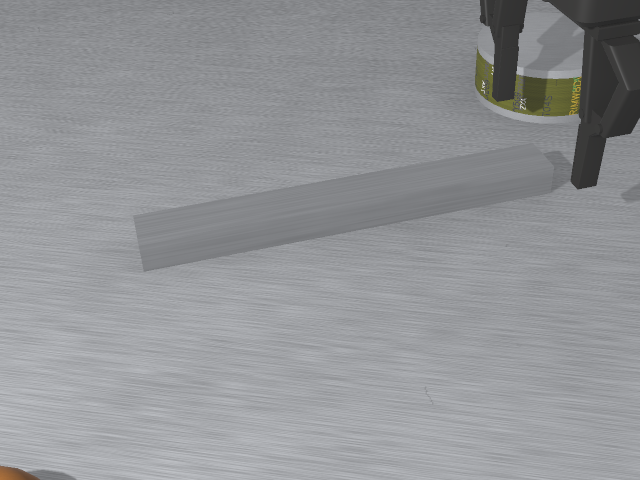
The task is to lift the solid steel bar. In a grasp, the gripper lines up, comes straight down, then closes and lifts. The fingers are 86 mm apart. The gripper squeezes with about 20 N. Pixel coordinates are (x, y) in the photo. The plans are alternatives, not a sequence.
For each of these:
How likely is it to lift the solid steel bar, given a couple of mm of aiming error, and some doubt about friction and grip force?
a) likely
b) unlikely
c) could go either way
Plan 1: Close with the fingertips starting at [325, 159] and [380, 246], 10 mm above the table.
a
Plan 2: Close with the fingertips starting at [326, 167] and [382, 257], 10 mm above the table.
a
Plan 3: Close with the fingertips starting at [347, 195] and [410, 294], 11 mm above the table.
b
